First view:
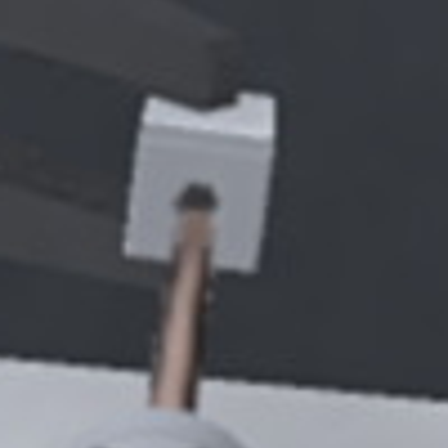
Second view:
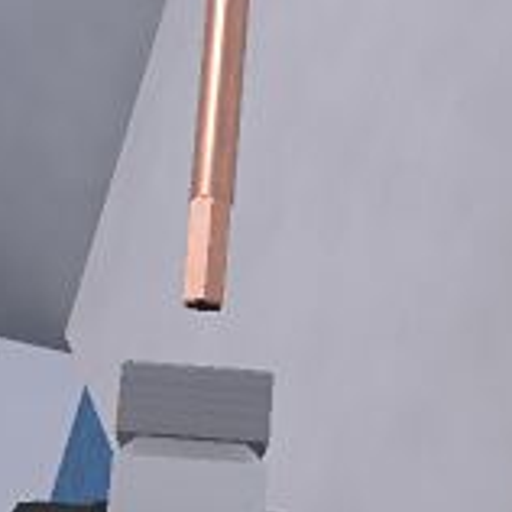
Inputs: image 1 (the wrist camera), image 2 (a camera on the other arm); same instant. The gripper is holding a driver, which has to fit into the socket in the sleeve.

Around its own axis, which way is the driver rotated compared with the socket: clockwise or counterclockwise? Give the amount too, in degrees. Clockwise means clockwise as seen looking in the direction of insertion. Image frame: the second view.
0 degrees

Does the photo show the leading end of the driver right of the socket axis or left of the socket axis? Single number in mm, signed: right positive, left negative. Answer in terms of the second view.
0.0

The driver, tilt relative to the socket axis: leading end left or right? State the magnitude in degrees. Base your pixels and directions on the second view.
0 degrees
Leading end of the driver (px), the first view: (195, 227)
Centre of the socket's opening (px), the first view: (198, 206)
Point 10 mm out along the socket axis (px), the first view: (193, 238)
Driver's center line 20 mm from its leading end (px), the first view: (185, 299)
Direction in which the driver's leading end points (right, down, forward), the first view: [0.03, -0.28, 0.96]
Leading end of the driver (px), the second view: (203, 306)
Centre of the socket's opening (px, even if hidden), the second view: (196, 380)
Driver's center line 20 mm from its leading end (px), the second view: (219, 103)
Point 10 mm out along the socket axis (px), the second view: (205, 272)
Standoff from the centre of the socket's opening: 6.8 mm
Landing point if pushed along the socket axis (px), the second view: (196, 380)
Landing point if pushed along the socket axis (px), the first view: (198, 206)

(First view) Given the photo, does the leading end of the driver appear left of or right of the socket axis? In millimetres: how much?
0.0 mm

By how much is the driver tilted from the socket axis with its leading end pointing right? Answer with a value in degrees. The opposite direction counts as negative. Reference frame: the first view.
0
